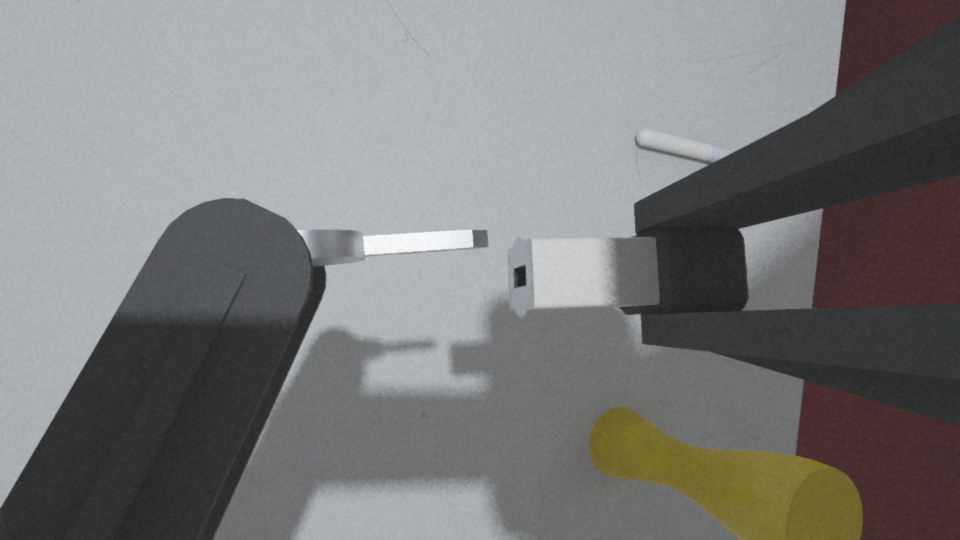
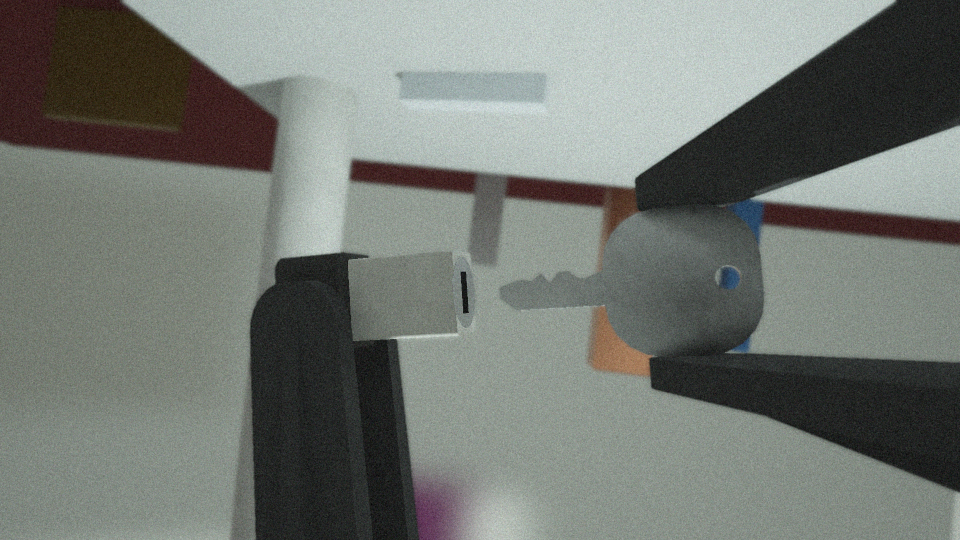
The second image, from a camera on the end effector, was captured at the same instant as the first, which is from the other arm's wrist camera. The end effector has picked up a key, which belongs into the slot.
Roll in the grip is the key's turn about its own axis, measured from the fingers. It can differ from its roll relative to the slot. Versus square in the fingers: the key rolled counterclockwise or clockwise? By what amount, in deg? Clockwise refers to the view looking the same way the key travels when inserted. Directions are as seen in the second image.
0°

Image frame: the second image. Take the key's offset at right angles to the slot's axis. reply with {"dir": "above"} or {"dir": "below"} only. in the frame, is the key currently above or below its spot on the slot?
{"dir": "below"}

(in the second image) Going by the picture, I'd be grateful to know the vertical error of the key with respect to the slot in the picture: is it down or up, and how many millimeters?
Down, 0.6 mm

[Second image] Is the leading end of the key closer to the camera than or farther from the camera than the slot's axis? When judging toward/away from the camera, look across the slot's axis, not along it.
Farther

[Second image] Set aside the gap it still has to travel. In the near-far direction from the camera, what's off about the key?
It's too far from the camera.

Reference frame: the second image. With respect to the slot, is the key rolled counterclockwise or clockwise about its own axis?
Clockwise

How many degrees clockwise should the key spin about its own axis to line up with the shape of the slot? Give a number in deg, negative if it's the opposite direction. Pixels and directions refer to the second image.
-3

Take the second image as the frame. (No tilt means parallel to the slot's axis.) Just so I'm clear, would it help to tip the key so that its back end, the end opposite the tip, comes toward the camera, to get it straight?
No

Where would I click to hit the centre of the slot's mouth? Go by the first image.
(519, 276)

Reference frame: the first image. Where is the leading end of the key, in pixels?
(486, 239)

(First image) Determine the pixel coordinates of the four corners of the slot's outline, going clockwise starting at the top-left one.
(513, 268), (525, 264), (526, 285), (514, 288)

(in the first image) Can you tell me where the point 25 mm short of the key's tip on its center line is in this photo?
(326, 249)

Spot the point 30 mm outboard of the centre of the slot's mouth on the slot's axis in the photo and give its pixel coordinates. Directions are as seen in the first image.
(329, 281)

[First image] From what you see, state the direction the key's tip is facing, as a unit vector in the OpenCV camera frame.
[0.97, -0.08, 0.21]

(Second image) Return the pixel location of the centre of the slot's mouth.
(464, 292)

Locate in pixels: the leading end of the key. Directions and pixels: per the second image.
(501, 293)

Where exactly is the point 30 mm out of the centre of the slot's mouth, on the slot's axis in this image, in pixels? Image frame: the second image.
(634, 280)

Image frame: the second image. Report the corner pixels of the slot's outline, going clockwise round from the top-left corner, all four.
(460, 271), (465, 271), (468, 312), (462, 313)

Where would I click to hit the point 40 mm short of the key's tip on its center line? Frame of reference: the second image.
(730, 277)

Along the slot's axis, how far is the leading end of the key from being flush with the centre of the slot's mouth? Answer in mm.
5.4 mm

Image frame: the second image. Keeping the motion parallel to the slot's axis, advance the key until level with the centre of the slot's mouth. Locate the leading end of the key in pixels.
(474, 295)

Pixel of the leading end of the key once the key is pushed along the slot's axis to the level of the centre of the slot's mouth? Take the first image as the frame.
(519, 238)
